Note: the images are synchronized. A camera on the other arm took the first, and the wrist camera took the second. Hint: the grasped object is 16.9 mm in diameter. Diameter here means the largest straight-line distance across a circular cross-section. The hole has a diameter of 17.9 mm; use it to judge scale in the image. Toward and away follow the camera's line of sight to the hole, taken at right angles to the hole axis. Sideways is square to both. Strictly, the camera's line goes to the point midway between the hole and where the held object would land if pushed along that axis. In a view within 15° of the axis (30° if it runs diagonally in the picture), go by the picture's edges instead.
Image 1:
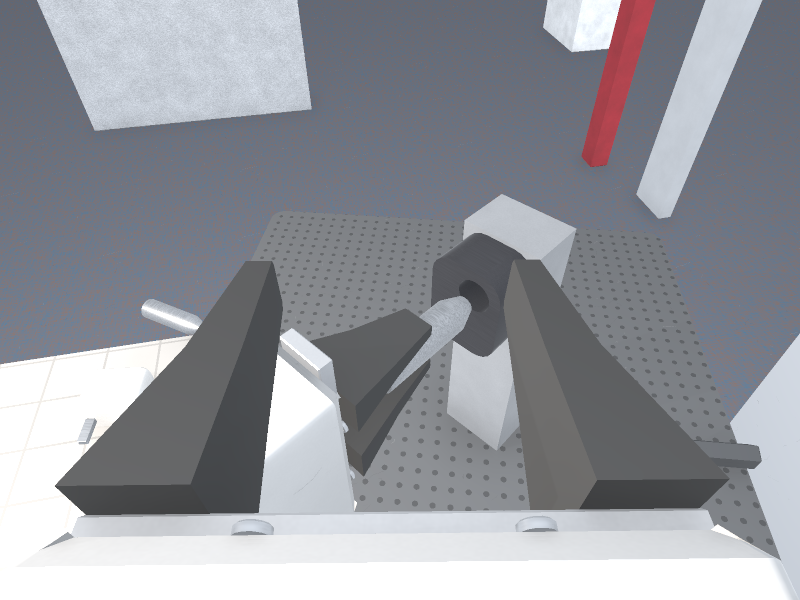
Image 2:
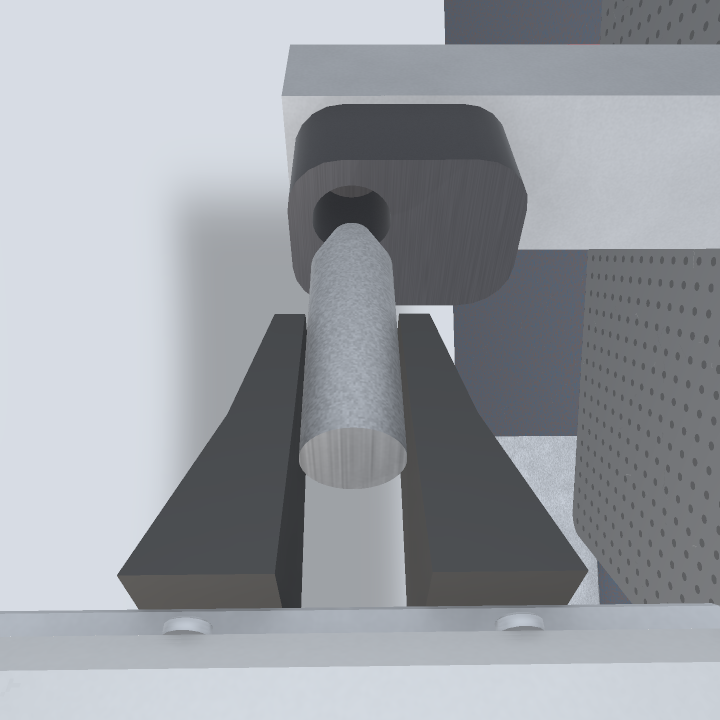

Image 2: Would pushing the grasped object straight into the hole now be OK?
Yes. It's lined up and straight, so guide it straight in.
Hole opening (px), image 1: (473, 296)
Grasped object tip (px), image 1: (463, 304)
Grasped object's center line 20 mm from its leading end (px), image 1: (435, 327)
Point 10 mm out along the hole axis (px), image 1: (460, 307)
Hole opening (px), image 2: (351, 220)
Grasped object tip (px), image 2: (351, 240)
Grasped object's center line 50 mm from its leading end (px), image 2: (352, 423)
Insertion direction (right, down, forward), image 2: [-0.01, -0.73, 0.68]
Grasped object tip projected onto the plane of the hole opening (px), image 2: (351, 220)
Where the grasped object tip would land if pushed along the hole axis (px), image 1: (473, 296)
